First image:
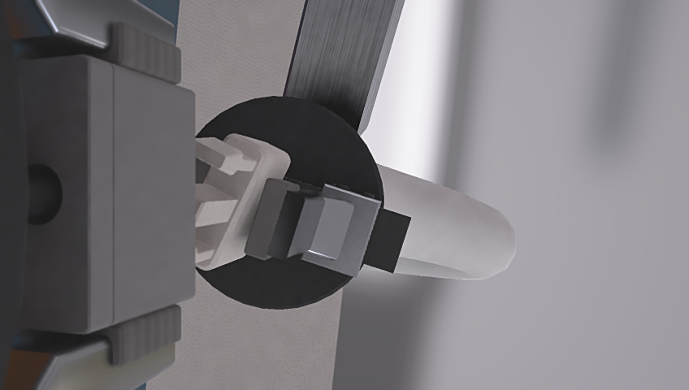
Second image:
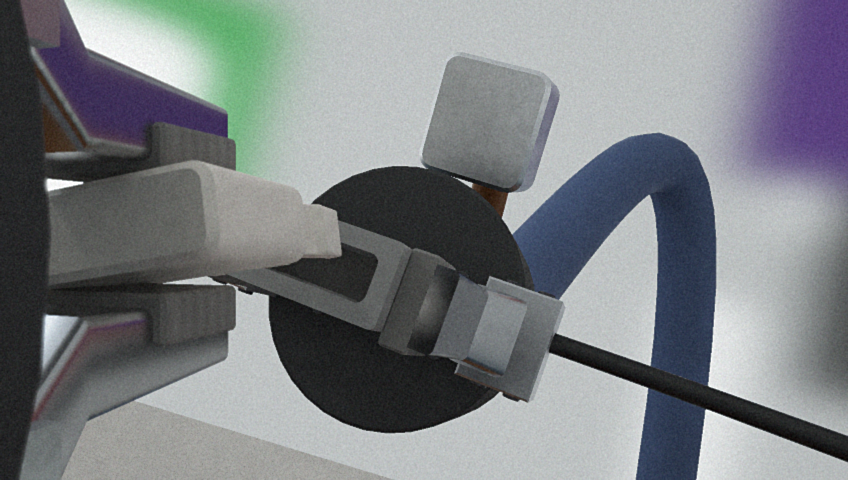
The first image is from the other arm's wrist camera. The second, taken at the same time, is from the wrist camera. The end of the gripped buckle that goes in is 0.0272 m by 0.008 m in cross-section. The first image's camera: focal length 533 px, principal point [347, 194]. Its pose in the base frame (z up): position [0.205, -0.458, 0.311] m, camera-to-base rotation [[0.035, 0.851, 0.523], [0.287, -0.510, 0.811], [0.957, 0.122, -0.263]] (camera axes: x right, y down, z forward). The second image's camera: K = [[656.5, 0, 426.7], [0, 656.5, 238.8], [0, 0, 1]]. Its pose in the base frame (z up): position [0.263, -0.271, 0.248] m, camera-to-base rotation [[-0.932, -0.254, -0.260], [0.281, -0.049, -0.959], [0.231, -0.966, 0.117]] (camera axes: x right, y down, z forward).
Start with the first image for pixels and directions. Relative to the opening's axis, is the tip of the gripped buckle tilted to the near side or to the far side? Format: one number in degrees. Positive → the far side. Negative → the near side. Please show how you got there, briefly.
Tip at [180, 205]
30 mm back along its center line: [235, 201]
If it were straight, that would be at [252, 202]
The difference has a component of 16.0 px to the far side
At about 3.72 px/mm, that's 16.0 / 3.72 = 4.3 mm
Its back end leans asin(4.3 / 30) = 8° that way, so its tip points to the near side
Answer: -8

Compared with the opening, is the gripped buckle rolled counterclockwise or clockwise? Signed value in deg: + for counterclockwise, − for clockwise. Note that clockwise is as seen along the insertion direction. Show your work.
Across its tip, its midline runs from [153, 262] to [208, 146]
Matched to the opening, that would run from [181, 270] to [180, 140]
So it's rolled about 27° counterclockwise
Answer: 27

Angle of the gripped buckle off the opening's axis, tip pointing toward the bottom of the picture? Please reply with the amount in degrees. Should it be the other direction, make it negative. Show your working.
Tip at [180, 205]
30 mm back along its center line: [235, 201]
If it were straight, that would be at [252, 202]
The difference has a component of 1.9 px toward the top of the picture
At about 4.11 px/mm, that's 1.9 / 4.11 = 0.5 mm
Its back end leans asin(0.5 / 30) = 1° that way, so its tip points toward the bottom of the picture
Answer: 1

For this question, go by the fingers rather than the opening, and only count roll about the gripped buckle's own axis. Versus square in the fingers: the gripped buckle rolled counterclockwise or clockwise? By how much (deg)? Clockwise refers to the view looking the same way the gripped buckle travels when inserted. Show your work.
Across its tip, its midline runs from [153, 262] to [208, 146]
Square in the fingers, that would run from [162, 266] to [199, 143]
So it's rolled about 9° counterclockwise
Answer: 9° counterclockwise

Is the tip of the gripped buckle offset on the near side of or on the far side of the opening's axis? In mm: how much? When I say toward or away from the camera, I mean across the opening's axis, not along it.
0.0 mm
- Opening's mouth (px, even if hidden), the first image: [153, 194]
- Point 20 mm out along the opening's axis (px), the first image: [213, 194]
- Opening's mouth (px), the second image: [303, 255]
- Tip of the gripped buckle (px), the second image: [274, 243]
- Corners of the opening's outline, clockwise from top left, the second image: [248, 209], [380, 256], [362, 305], [229, 254]
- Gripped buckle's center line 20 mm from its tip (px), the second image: [205, 237]
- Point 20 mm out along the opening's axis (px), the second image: [249, 234]
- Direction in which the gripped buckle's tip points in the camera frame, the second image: [0.27, 0.05, 0.96]
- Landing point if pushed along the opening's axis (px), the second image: [293, 251]
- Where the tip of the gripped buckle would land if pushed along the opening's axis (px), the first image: [154, 206]
